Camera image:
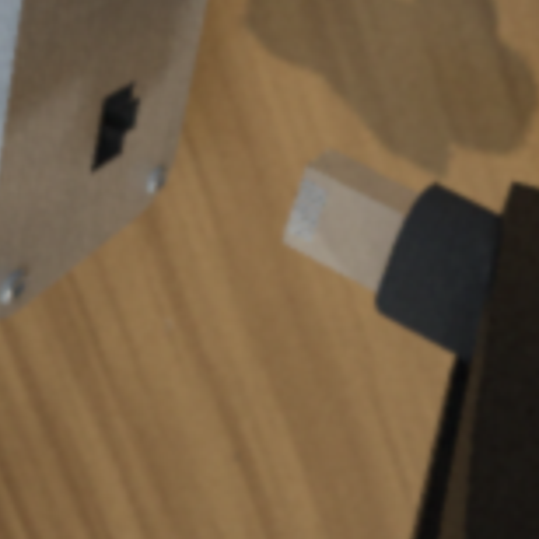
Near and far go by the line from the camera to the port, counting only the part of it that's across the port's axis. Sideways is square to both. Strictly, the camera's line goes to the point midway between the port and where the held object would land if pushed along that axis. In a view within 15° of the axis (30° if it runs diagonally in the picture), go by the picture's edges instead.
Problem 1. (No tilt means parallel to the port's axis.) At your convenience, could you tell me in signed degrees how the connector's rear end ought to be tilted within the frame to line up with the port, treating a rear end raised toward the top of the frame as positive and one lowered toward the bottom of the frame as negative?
+4.5°
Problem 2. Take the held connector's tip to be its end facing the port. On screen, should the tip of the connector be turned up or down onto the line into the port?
down
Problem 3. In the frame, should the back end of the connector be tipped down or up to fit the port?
up
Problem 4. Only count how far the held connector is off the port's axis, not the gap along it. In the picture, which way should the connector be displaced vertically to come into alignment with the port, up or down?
Down
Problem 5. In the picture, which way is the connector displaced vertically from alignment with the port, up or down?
Up
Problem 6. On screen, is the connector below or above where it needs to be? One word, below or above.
above
